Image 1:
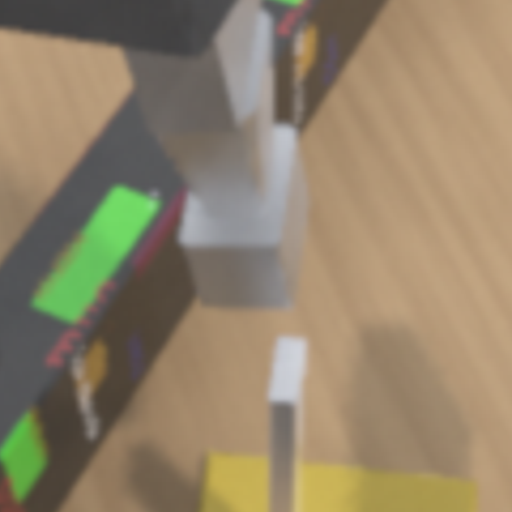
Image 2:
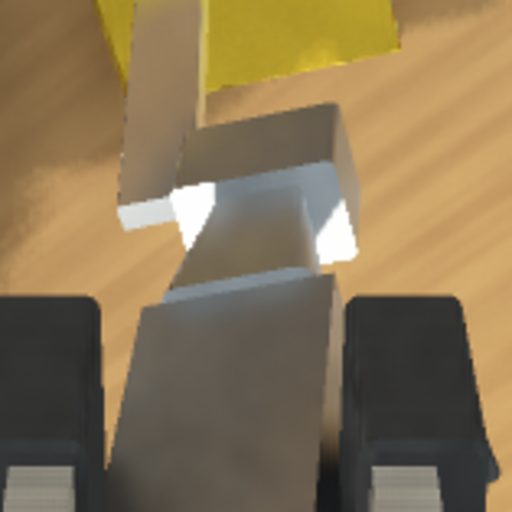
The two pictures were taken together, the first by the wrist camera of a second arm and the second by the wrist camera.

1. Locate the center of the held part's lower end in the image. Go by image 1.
(256, 252)

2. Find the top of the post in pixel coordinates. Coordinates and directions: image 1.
(287, 369)

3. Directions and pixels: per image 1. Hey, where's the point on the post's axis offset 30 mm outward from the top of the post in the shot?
(289, 155)

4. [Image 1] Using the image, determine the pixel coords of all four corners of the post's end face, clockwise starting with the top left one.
(278, 336), (305, 339), (296, 402), (268, 399)

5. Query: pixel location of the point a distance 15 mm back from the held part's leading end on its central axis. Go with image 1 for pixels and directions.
(230, 151)

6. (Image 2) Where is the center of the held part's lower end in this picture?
(272, 161)

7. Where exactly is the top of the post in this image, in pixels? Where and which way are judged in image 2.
(158, 211)

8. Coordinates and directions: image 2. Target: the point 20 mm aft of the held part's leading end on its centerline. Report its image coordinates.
(255, 287)

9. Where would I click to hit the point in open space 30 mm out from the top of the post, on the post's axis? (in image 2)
(143, 446)

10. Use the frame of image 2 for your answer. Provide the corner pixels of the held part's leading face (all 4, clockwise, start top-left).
(182, 129), (338, 98), (362, 193), (210, 222)

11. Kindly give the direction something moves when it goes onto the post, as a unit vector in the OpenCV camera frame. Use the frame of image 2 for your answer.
[0.02, -0.71, 0.70]

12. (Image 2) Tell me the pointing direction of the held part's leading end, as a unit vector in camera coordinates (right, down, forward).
[0.09, -0.61, 0.78]

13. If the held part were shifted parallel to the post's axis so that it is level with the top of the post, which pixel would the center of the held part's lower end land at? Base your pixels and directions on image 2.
(273, 145)

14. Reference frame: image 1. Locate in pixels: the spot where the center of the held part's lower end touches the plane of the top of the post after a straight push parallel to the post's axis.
(257, 266)

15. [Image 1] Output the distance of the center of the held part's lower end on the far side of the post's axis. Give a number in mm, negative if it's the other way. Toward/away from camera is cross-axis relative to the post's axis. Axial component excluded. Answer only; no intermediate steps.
12

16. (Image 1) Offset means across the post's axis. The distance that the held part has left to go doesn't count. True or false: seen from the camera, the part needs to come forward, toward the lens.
True

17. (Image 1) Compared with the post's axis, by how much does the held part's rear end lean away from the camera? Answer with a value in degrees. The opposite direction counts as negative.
-1

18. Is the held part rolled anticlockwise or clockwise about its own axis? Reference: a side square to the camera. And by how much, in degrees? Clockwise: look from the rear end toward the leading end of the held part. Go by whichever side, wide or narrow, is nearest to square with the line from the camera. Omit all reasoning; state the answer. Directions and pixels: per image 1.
19° clockwise

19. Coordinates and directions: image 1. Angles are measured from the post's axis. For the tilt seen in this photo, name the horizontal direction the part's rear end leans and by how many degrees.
Left, 8°

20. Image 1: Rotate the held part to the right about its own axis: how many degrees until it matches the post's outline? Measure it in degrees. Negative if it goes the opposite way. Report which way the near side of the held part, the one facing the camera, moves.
0
